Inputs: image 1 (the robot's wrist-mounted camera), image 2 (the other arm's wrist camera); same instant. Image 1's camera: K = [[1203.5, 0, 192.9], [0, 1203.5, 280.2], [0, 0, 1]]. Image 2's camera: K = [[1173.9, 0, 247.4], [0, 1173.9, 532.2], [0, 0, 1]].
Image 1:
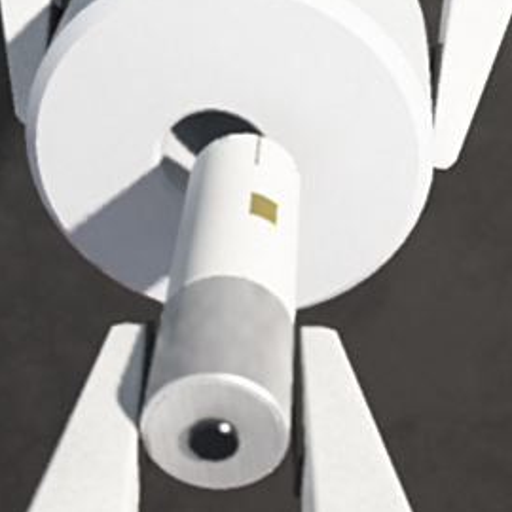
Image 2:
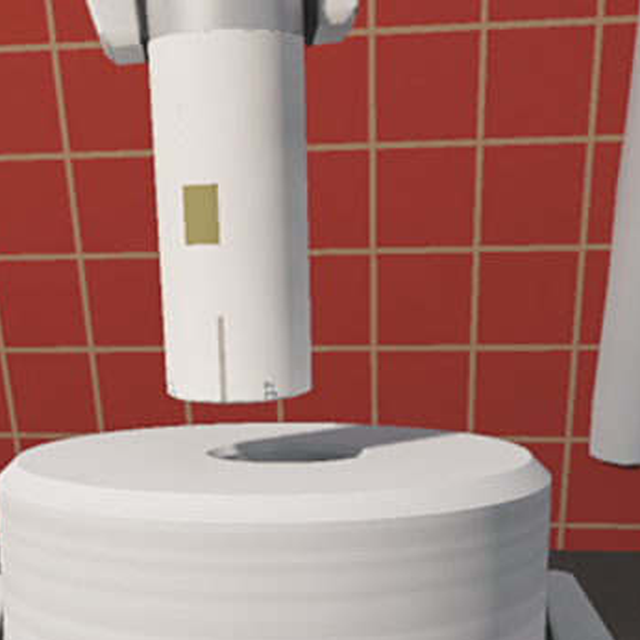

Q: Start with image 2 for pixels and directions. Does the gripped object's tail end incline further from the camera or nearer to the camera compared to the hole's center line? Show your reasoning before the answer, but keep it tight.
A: If it were straight, the gripped object would be seen about 85° from end-on
It's seen about 81° from end-on
Its tail end leans 85 - 81 = 4° nearer to the camera, so its leading end points further from the camera
Answer: nearer
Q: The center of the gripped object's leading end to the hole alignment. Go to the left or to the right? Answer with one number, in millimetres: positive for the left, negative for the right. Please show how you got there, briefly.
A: Leading end at [240, 392], hole at [287, 451]
Gap along the axis ≈ 6.3 mm
Pushed straight in, it lands at [240, 454]
Its miss has a component of 46.3 px to the left
Scale that way ≈ 9.84 px/mm
Offset = 46.3 / 9.84 = 4.7 mm
Answer: -4.7
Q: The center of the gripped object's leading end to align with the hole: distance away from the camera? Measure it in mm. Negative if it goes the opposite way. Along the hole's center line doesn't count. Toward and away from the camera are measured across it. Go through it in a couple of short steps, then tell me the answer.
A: Image 2: leading end at [240, 392], hole at [287, 451]
Image 1: leading end at [244, 182], hole at [213, 162]
Let g be the gap along the axis, d the offset away from image 2's camera, and s the offset to the right in image 2
s ≈ -4.7 mm
In image 2 it looks 6.0 mm out along the axis: 0.99 g + 0.13 d = 6.0
In image 1 it looks 1.7 mm out along the axis: 0.54 g + 0.84 d + 0.1 s = 1.7
Solving: g = 6.2 mm, d = -1.4 mm
Answer: 1.4
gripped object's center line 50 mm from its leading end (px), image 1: [214, 435]
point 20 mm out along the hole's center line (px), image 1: [195, 249]
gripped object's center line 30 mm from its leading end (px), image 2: [227, 71]
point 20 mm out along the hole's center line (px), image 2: [286, 250]
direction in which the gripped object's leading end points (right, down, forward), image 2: [0.04, 0.96, 0.27]
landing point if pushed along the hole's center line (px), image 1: [248, 156]
